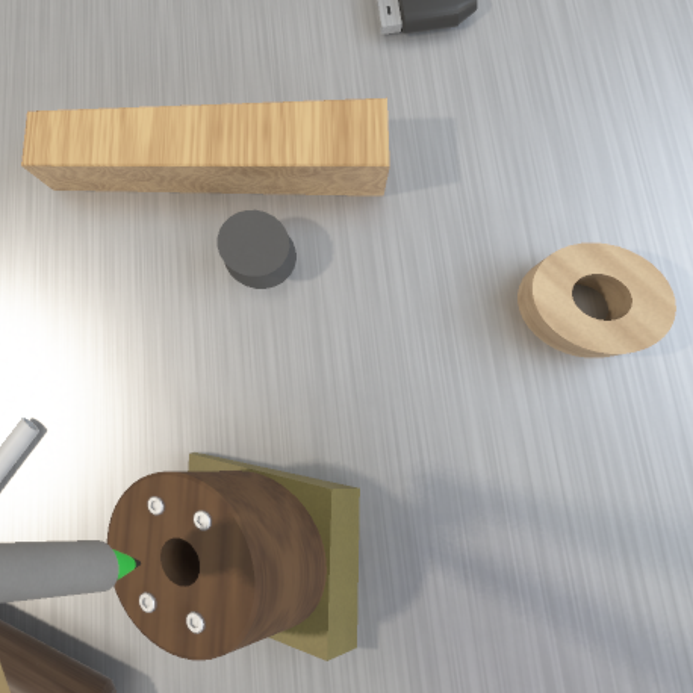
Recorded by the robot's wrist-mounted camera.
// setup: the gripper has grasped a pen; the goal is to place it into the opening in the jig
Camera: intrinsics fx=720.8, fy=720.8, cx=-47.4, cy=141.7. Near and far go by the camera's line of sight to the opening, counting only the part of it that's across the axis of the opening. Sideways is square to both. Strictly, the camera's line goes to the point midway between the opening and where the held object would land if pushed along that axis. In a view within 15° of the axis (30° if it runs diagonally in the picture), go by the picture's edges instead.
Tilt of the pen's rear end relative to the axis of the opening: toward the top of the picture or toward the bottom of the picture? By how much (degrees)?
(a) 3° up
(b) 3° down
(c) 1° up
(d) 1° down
a
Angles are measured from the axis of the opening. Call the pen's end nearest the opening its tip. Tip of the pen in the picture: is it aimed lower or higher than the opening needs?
lower
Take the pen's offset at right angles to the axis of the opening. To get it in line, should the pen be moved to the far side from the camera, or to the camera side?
To the camera side, 1.6 mm.
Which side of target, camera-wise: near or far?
Far.
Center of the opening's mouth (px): (179, 561)
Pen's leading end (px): (139, 562)
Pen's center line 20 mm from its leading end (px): (92, 565)
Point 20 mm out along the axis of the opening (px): (139, 569)
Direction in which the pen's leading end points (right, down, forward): [0.67, 0.35, 0.65]
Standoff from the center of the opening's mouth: 16.6 mm
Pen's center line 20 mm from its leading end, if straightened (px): (92, 571)
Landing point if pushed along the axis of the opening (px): (172, 556)
